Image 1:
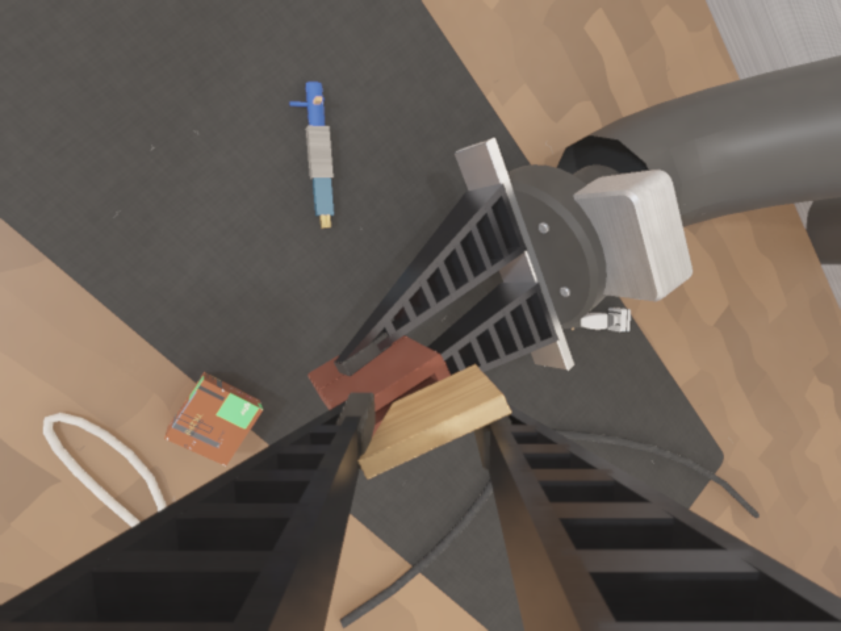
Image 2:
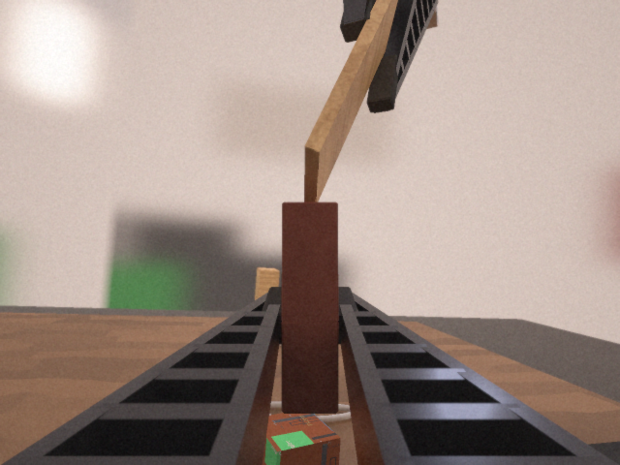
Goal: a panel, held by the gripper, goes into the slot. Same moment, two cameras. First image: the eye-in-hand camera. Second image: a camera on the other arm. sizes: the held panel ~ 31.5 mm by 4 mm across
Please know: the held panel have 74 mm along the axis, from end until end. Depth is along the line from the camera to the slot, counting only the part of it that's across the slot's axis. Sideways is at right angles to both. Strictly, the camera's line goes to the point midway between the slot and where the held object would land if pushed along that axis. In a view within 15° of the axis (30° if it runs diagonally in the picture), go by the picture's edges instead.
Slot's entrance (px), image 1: [400, 401]
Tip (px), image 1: [436, 389]
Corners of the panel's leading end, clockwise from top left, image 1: [393, 402], [475, 364], [480, 375], [398, 413]
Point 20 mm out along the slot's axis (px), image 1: [424, 422]
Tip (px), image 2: [310, 181]
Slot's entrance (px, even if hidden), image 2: [310, 210]
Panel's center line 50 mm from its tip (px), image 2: [367, 60]
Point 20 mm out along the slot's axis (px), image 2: [310, 148]
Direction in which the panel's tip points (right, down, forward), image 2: [-0.38, 0.86, -0.35]
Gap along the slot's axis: 7 mm
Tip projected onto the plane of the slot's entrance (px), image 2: [310, 206]
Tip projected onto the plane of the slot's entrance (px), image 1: [428, 383]
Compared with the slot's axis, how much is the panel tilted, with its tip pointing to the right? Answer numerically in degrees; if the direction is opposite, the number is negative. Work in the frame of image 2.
-22
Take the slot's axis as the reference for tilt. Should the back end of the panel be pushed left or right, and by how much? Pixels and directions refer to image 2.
Left, 22°
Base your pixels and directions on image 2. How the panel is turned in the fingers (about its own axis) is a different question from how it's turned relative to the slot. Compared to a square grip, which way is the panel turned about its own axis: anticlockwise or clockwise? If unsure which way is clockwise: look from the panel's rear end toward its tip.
Anticlockwise
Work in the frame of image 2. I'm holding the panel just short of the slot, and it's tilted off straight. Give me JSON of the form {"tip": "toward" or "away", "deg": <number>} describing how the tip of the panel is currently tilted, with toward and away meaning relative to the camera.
{"tip": "toward", "deg": 19}
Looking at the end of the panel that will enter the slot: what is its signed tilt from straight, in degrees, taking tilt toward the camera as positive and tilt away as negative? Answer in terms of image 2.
19°
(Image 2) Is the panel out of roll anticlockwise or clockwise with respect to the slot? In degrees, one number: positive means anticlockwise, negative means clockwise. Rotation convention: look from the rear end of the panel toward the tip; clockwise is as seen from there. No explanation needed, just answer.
-3
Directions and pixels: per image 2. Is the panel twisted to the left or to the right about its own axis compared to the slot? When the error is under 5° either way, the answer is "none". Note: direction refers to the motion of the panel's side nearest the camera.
none
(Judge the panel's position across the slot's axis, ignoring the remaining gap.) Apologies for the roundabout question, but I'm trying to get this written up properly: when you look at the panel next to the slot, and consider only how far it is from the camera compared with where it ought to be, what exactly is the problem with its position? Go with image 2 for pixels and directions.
It's too close to the camera
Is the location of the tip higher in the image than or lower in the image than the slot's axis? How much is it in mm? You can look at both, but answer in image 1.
Higher, 11 mm
